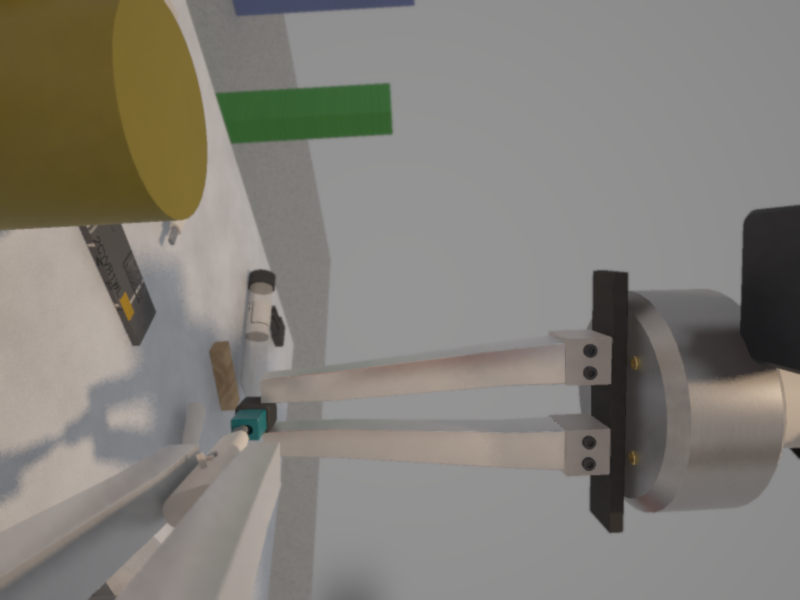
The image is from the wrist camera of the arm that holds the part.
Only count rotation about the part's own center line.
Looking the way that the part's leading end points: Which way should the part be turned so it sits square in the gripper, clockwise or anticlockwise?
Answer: Clockwise

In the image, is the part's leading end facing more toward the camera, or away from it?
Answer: Away

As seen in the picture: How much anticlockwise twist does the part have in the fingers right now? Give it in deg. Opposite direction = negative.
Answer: 17

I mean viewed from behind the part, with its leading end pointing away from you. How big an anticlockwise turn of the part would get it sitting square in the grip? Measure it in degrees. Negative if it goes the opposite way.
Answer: -17
